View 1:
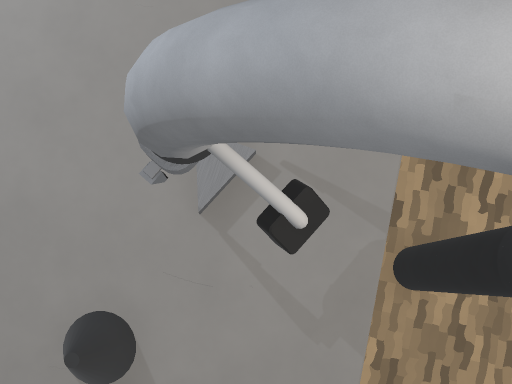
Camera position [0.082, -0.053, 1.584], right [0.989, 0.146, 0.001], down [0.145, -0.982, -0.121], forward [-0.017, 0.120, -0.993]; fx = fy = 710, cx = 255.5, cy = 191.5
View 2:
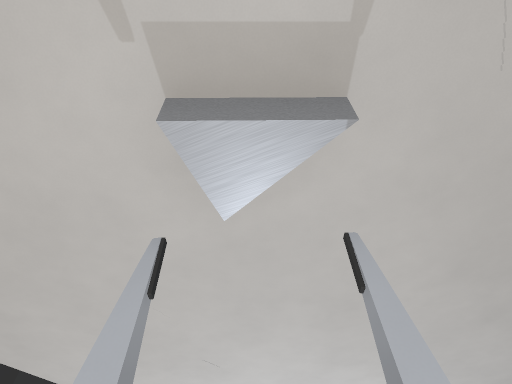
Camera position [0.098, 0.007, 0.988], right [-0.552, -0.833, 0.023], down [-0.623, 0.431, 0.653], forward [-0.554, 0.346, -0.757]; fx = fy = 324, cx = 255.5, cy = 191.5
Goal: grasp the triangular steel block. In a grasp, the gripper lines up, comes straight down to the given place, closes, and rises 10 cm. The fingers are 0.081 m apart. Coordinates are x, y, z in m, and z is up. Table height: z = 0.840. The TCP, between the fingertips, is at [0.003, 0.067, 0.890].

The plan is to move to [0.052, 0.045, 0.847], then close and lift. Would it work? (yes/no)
no
